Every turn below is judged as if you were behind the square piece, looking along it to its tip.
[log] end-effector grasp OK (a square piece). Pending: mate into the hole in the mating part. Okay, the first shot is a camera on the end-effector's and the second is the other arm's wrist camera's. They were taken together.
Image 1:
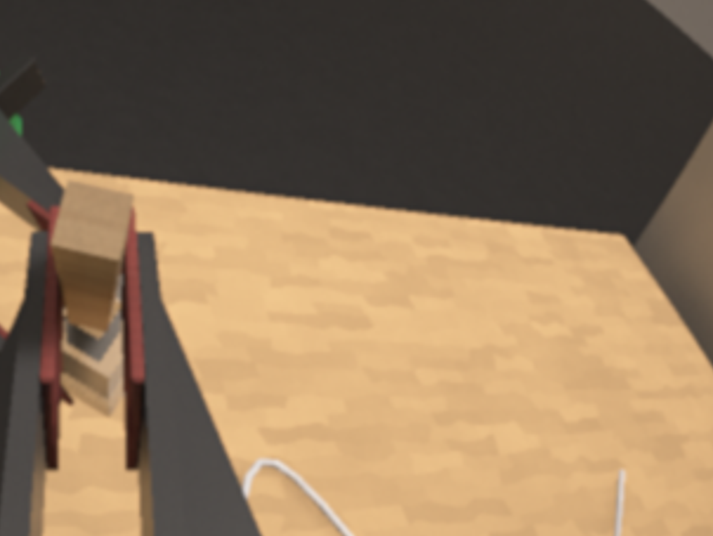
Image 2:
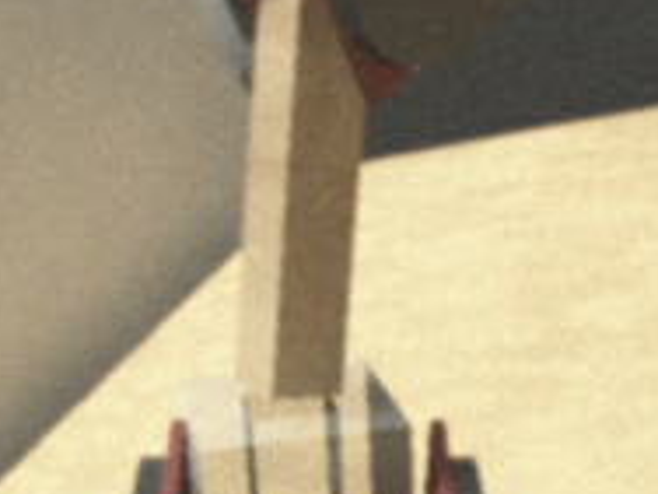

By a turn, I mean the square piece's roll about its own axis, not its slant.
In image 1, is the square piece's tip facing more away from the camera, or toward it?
away

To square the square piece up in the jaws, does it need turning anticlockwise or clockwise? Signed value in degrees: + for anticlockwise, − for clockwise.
13.5
